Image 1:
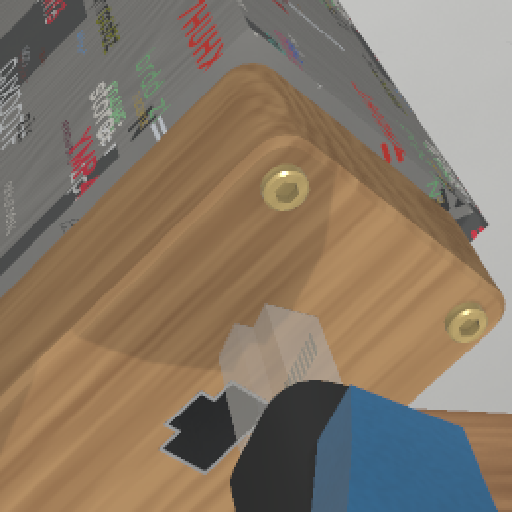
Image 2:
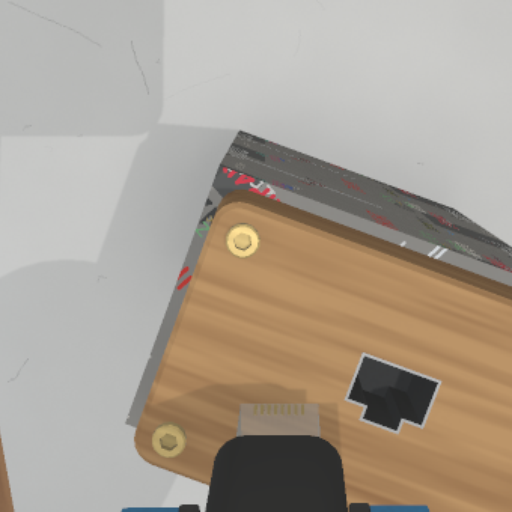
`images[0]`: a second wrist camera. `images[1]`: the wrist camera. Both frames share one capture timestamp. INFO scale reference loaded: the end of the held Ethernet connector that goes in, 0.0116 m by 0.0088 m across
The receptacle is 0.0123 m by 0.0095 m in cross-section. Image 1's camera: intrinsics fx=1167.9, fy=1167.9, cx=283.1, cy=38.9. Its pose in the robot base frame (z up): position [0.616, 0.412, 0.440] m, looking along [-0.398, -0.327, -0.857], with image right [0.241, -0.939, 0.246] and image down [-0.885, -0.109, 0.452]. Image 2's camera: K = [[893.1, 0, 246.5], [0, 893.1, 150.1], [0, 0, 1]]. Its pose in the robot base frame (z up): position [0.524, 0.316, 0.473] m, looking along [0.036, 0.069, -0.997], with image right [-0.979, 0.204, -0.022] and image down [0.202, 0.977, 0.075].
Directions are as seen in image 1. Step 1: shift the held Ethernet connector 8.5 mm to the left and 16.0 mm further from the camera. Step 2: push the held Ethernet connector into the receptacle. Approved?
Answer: No. Tilt the held Ethernet connector's rear end 4° further from the camera, pivoting on its tip. Turn it 21° clockwise, as seen from its rear end. Then make that move, and push it straight in.

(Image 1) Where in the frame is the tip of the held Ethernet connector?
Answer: (270, 349)

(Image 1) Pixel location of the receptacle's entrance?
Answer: (218, 428)

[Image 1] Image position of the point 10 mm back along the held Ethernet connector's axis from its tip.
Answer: (288, 410)

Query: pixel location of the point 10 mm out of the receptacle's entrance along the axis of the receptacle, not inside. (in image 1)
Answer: (235, 491)

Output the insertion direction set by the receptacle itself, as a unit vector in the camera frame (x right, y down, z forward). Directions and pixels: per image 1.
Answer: [-0.25, -0.45, 0.86]

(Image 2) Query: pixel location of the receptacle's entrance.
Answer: (392, 390)

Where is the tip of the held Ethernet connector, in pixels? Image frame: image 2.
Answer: (279, 423)

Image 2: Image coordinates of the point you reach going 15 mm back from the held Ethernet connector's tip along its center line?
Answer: (278, 473)

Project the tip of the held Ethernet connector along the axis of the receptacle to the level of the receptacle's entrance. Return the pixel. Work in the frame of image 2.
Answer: (279, 408)

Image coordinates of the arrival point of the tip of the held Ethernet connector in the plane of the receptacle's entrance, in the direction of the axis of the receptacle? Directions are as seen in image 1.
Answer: (257, 312)
